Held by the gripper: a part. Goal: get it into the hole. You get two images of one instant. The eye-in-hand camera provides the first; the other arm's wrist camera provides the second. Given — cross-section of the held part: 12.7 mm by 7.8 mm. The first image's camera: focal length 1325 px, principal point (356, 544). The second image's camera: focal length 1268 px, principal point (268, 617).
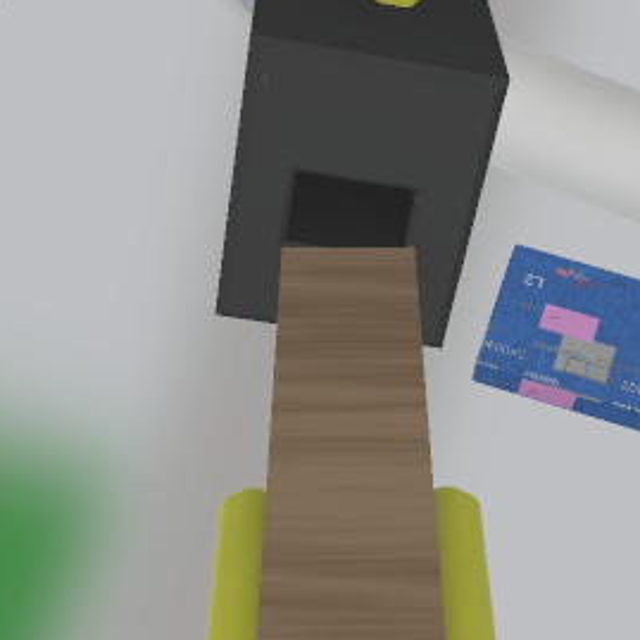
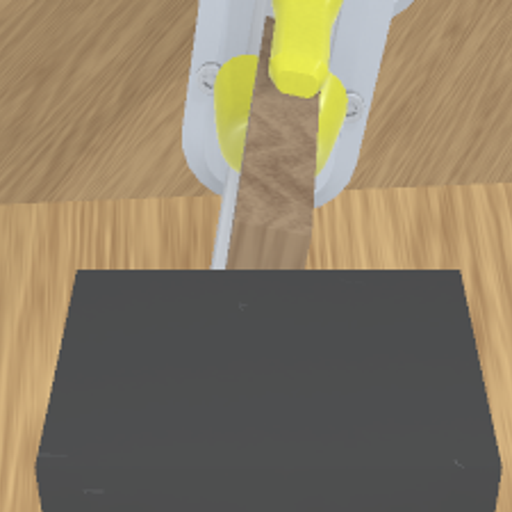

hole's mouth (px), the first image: (350, 218)

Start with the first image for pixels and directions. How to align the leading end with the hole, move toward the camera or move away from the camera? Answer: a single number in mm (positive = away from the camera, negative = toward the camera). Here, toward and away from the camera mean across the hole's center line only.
+1.9

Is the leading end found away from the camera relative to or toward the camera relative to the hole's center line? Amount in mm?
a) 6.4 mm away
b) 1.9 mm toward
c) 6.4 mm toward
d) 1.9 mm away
b
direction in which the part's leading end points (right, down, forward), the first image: [-0.01, -0.68, 0.74]
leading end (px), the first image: (348, 282)
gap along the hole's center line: 17.9 mm

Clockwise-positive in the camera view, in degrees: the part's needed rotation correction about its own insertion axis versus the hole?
10.3°

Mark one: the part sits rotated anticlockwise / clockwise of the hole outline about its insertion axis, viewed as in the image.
anticlockwise
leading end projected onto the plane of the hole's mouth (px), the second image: (261, 386)
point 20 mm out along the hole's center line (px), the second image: (279, 281)
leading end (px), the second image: (262, 285)
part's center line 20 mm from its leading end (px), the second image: (272, 194)
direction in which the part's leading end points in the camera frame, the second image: [-0.05, 0.70, -0.71]
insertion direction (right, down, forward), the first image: [-0.01, -0.64, 0.77]
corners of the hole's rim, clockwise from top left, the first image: (295, 173), (416, 193), (401, 261), (284, 243)

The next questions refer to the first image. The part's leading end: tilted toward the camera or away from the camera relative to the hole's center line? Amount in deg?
3.0° toward
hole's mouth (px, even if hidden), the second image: (281, 392)
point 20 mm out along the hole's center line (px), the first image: (352, 310)
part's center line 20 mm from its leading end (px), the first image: (349, 405)
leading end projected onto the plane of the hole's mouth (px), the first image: (346, 202)

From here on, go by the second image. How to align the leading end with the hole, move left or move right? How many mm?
1.8 mm right

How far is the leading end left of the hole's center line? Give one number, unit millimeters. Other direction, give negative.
+1.8
